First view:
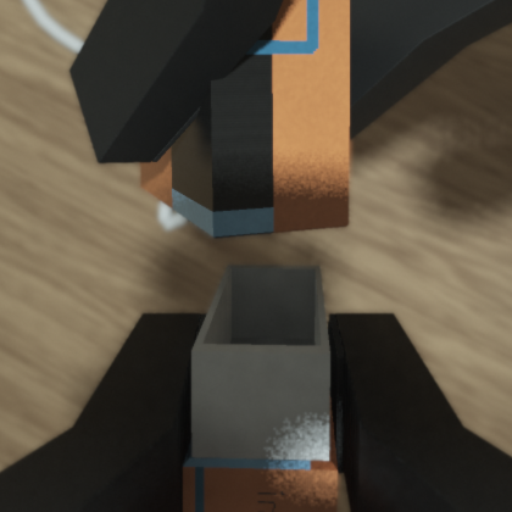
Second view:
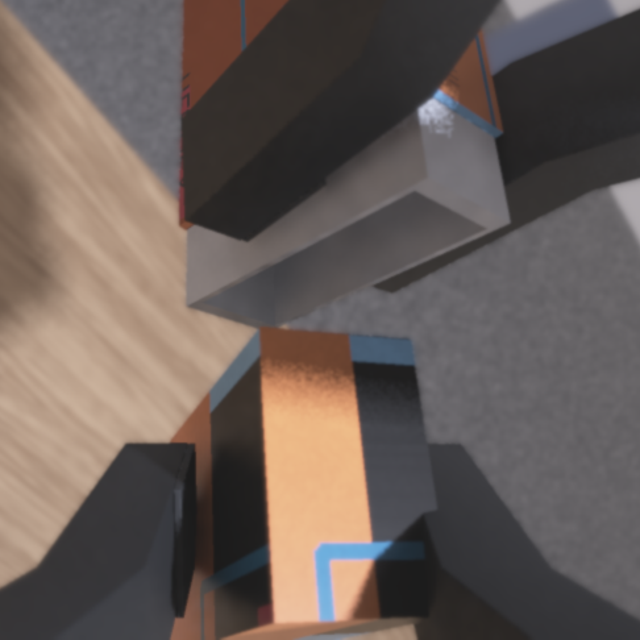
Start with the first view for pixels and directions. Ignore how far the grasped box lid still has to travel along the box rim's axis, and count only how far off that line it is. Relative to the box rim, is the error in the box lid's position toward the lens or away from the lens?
Away from the lens
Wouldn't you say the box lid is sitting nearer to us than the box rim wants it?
No
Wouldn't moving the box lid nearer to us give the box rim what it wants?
Yes
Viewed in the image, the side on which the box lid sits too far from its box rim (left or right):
Left
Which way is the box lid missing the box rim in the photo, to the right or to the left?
It's missing it to the left.
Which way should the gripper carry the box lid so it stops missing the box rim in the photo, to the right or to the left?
It should carry it to the right.
